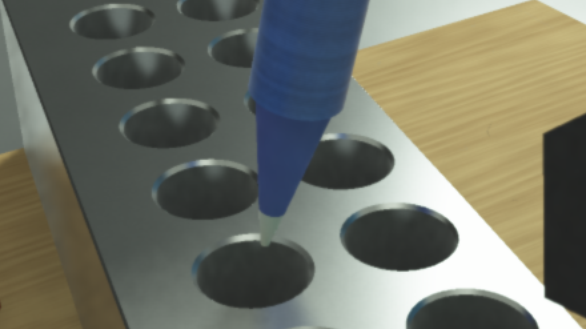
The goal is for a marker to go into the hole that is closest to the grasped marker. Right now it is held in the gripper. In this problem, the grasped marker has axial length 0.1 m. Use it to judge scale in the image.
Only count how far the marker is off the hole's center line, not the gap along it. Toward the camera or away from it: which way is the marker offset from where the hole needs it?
Away
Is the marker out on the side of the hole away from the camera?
Yes
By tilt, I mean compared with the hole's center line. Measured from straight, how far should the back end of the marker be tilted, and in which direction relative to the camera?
3°, away from the camera
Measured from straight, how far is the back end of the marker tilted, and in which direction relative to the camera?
3°, toward the camera
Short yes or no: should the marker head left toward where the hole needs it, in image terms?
Yes
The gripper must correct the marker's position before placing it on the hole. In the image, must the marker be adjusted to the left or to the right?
To the left
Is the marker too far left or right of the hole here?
right
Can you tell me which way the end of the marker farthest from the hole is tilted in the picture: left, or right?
Right
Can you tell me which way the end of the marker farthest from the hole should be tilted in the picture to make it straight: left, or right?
Left
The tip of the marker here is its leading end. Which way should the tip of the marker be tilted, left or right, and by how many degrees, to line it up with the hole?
Right, 11 degrees
